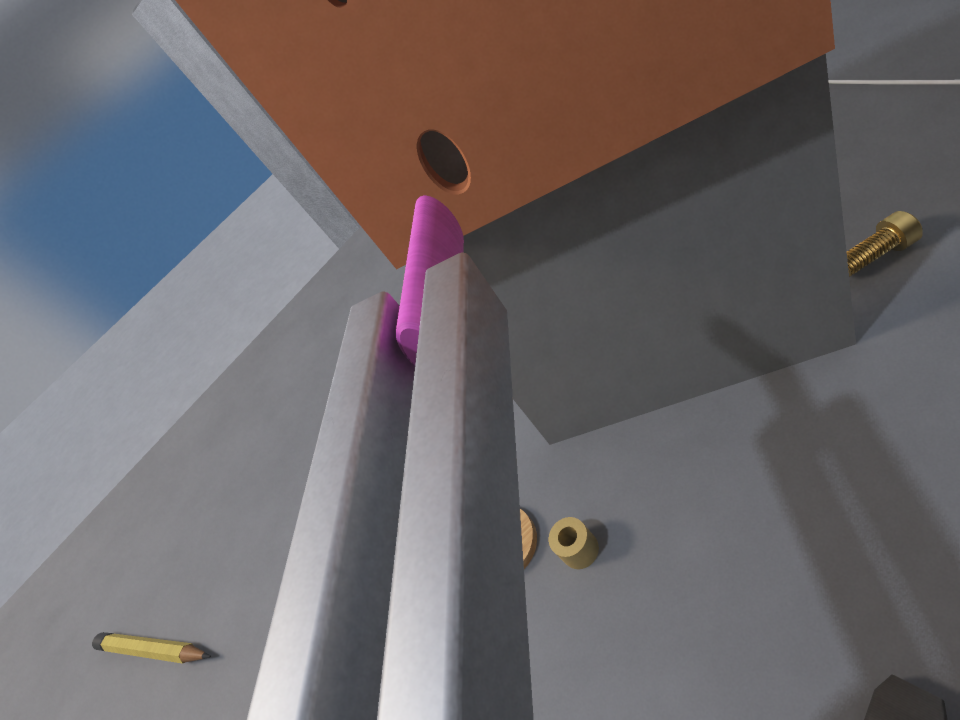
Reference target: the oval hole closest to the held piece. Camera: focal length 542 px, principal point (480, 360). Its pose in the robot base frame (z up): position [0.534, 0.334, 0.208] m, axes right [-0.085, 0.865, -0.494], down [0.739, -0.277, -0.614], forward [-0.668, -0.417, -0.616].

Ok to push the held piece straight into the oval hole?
Yes. It's lined up and straight, so slide it straight in.
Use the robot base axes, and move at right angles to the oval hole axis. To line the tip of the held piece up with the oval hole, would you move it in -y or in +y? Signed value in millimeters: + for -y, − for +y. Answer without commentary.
+0.5
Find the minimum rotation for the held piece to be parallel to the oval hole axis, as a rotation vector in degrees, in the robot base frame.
[0, 0, 0]
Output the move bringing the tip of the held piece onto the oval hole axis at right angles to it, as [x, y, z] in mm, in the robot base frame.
[0.1, -0.5, -0.2]
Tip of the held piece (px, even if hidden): (440, 223)
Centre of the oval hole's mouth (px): (444, 163)
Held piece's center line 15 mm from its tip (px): (437, 259)
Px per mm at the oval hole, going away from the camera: 3.4
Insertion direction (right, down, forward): [-0.01, -0.71, 0.71]
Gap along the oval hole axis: 32.7 mm
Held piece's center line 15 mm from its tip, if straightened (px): (437, 259)
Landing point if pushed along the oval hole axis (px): (445, 161)
